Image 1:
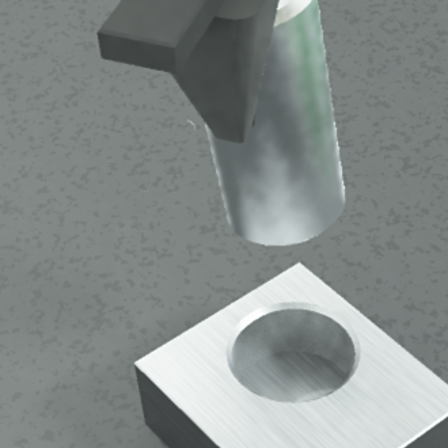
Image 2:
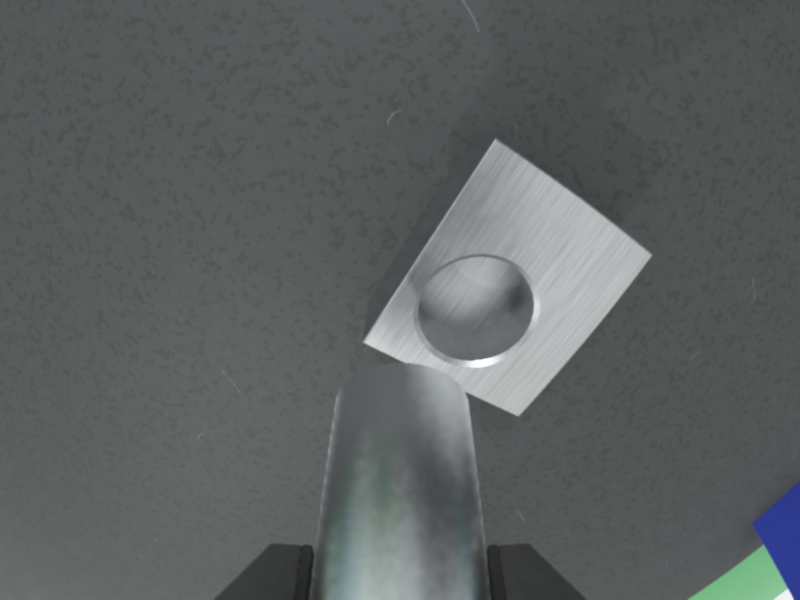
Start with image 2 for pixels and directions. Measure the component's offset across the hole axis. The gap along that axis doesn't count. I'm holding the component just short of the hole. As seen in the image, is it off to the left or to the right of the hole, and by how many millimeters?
To the left, 22.0 mm
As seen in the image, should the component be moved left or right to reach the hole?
Right
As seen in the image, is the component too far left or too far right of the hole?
Too far left
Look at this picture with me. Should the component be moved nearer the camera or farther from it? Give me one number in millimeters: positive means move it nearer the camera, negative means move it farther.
+5.0 mm
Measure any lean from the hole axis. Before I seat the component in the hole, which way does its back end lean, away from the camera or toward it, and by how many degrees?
Away from the camera, by 8.2 degrees.
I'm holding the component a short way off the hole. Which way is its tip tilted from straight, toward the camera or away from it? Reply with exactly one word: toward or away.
toward
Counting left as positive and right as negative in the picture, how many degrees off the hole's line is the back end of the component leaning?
2.0°
